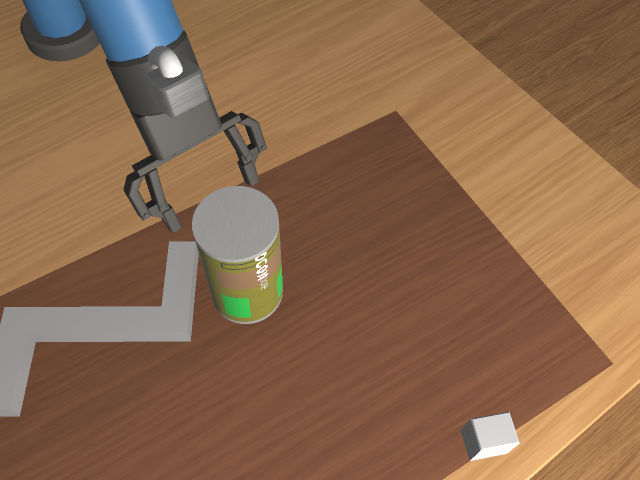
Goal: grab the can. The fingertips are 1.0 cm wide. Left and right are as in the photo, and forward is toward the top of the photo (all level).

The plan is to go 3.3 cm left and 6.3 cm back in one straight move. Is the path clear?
No
